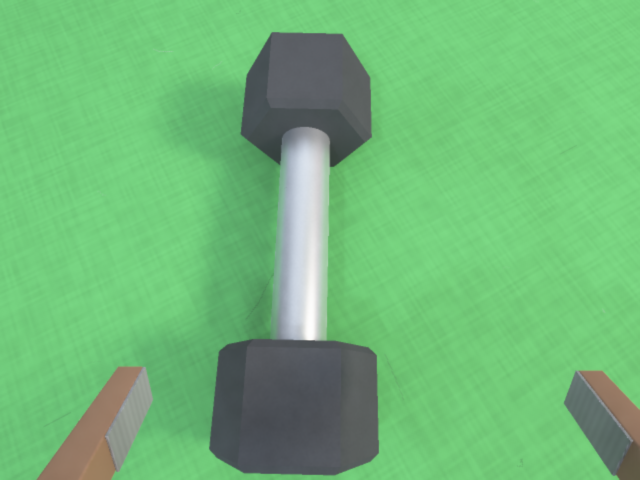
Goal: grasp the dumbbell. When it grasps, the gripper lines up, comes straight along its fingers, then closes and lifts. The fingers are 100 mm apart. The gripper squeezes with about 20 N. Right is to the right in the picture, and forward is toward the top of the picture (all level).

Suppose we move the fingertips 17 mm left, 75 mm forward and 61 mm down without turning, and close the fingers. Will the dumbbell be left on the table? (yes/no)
yes

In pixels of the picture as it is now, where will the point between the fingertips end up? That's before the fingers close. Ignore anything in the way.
[302, 203]

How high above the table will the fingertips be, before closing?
42 mm
